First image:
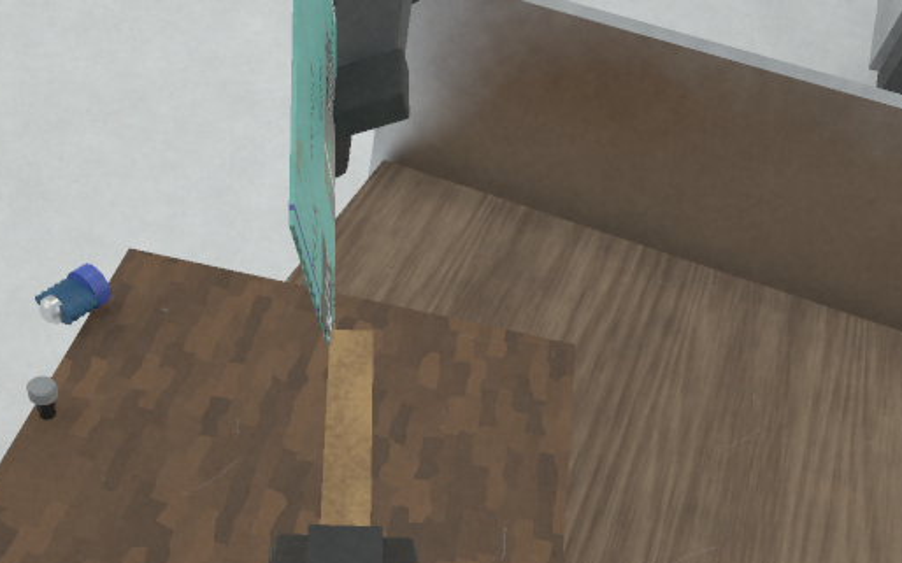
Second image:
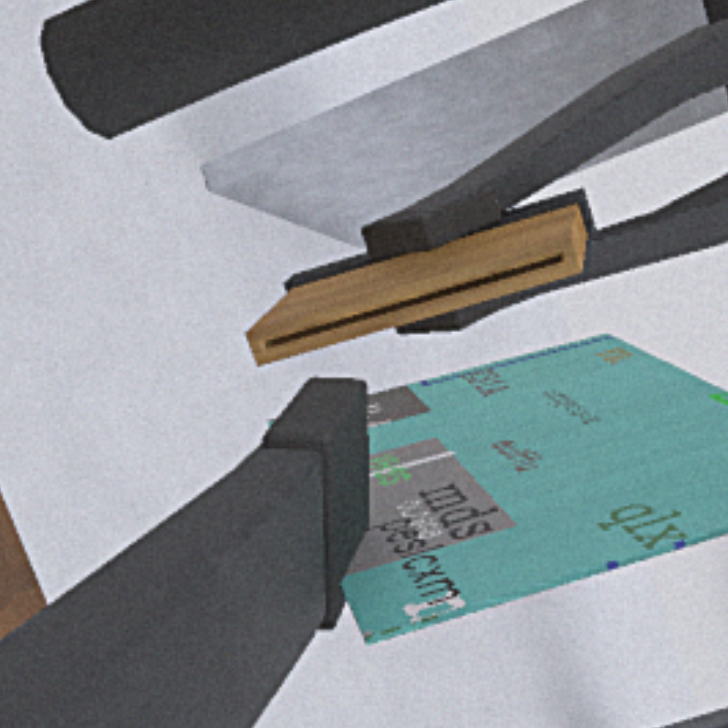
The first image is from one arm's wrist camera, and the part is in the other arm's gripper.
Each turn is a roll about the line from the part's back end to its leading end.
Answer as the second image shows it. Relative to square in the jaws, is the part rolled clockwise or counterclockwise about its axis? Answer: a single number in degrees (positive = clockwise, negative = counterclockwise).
-13

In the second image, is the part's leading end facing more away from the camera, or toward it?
away

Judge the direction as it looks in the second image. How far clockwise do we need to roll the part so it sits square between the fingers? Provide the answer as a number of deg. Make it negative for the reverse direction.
13

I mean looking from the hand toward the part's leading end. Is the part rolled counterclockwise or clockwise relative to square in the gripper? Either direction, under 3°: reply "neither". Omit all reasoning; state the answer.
counterclockwise

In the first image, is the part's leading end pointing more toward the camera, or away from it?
toward
